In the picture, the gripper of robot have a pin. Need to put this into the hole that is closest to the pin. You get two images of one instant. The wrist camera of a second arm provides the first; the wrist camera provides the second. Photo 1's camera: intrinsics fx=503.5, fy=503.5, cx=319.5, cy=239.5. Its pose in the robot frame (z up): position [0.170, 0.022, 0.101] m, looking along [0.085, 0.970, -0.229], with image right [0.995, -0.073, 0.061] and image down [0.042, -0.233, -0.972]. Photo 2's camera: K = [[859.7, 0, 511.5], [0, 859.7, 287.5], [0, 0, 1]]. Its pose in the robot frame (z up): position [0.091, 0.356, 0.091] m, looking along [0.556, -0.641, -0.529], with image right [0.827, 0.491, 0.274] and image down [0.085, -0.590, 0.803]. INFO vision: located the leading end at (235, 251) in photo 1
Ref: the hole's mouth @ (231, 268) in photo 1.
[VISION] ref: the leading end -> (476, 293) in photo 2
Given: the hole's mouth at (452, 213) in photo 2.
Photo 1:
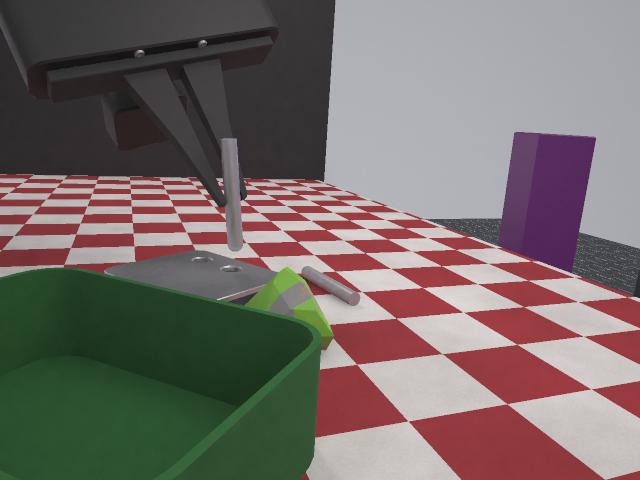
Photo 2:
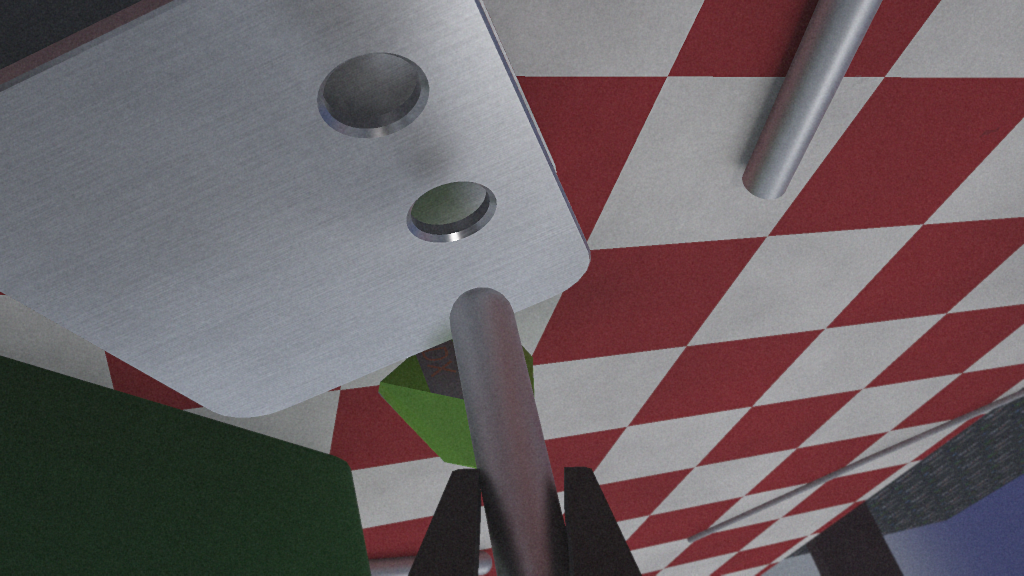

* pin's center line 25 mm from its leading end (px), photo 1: (232, 204)
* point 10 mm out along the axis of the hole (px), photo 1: (231, 250)
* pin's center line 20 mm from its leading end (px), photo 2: (506, 433)
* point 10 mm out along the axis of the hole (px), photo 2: (470, 273)
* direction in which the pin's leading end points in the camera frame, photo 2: [-0.20, -0.80, 0.56]
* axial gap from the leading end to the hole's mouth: 10.7 mm
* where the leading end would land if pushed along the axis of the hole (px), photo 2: (456, 230)
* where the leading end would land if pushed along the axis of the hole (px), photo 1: (235, 270)
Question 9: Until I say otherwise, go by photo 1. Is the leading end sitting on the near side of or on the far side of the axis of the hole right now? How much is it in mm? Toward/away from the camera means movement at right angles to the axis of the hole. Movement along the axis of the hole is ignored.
3.3 mm to the near side
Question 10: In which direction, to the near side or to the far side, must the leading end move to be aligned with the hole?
far side
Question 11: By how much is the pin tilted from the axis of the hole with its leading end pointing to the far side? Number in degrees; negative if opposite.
0
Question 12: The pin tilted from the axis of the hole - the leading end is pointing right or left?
right
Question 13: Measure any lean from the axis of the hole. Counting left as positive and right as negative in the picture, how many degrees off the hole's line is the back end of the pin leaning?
5°
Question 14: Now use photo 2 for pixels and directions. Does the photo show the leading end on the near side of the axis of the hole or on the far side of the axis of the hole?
far side
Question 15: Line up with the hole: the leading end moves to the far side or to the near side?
near side
